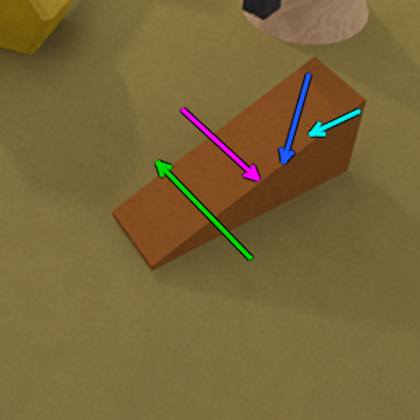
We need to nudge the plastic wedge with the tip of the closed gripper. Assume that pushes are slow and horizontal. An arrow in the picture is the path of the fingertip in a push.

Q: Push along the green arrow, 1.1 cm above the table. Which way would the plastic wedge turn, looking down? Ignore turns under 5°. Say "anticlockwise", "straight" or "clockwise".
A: clockwise
